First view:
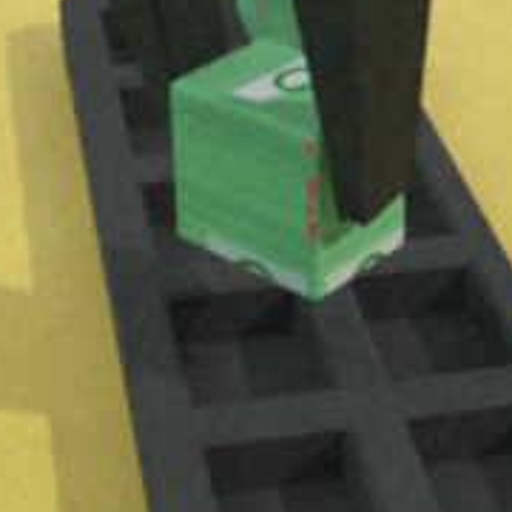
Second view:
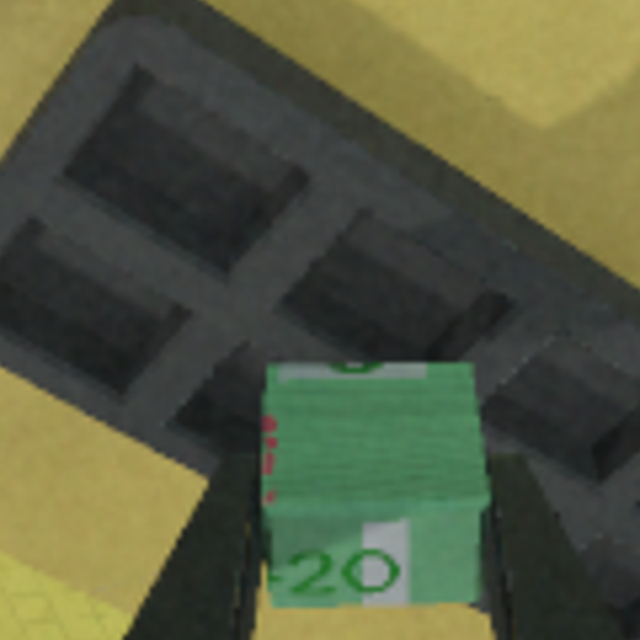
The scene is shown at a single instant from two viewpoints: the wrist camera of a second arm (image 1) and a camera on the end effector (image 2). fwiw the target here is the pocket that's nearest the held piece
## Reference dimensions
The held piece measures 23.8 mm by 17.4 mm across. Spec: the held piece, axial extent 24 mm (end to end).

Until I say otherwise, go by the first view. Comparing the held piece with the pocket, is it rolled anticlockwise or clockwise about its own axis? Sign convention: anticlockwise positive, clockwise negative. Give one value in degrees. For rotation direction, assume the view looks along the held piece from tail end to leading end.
38

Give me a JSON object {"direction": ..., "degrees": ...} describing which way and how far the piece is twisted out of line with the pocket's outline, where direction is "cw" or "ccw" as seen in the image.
{"direction": "ccw", "degrees": 38}

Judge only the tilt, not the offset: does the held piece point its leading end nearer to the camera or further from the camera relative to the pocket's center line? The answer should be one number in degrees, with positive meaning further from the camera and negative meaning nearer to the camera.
-1

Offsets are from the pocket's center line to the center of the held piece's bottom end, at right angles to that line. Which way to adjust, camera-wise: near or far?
Near.

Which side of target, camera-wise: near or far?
Far.
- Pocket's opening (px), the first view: (246, 338)
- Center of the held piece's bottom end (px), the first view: (290, 245)
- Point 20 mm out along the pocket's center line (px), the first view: (243, 212)
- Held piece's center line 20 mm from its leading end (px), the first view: (288, 109)
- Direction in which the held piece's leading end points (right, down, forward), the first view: [-0.02, 0.85, 0.52]
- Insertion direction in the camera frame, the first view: [-0.02, 0.84, 0.54]
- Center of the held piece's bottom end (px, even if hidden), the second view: (368, 412)
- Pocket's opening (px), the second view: (397, 309)
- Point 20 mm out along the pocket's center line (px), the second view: (402, 415)
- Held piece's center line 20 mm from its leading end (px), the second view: (374, 536)
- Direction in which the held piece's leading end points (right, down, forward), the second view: [-0.03, -0.50, 0.87]
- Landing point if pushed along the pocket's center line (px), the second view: (367, 338)
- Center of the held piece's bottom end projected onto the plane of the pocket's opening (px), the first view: (290, 332)

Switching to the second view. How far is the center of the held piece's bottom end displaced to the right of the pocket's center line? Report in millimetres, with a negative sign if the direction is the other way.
-3.9
